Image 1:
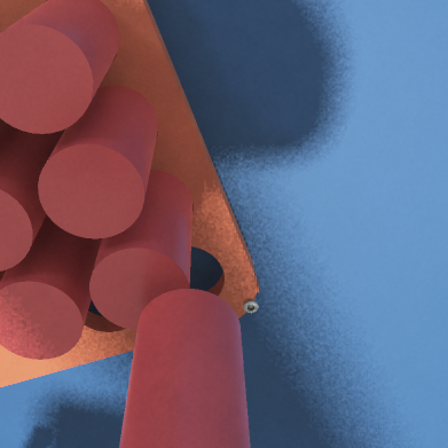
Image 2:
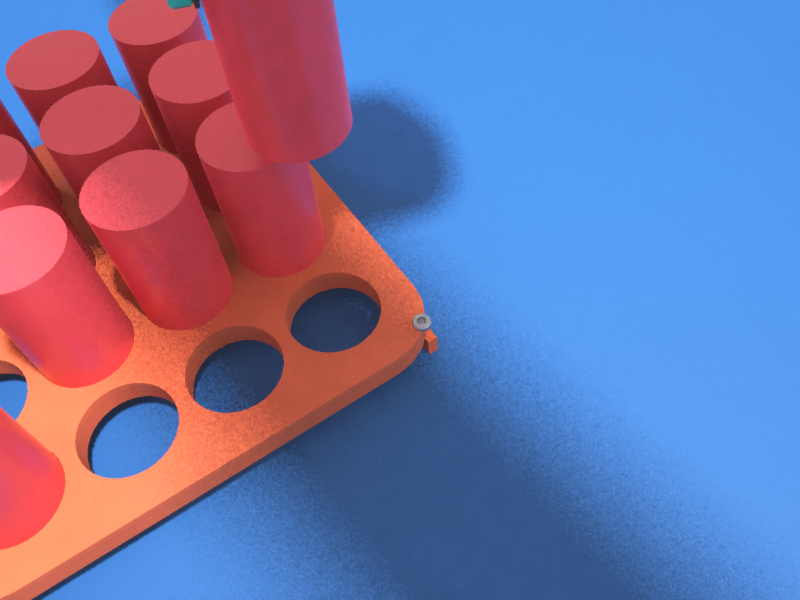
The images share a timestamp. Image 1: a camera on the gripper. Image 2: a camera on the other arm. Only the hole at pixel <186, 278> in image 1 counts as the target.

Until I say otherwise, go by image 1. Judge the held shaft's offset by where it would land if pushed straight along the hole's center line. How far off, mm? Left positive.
-1 mm
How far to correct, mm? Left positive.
1 mm
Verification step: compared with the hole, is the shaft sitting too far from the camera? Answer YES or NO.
NO
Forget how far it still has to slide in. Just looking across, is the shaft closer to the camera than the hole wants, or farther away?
closer
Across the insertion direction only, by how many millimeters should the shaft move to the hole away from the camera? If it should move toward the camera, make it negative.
+22 mm
